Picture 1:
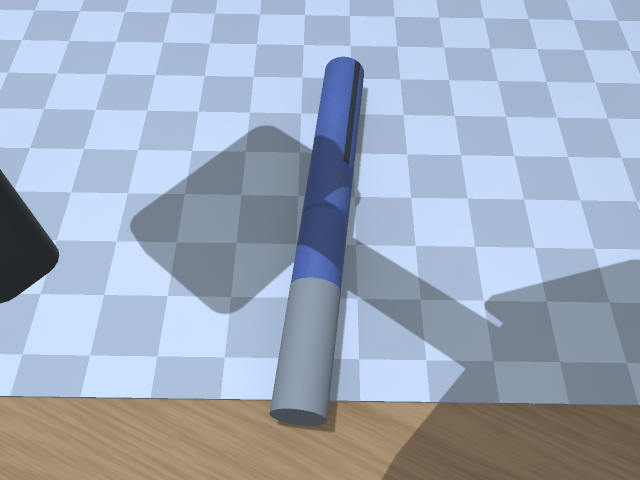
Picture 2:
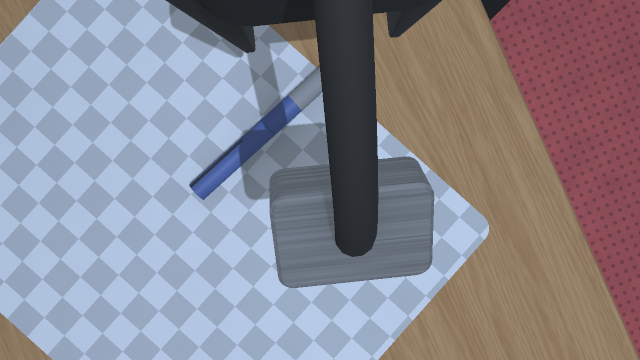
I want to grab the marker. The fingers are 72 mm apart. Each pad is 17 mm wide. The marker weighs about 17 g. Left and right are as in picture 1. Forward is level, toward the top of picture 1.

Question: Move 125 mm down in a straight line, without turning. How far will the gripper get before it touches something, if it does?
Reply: All the way
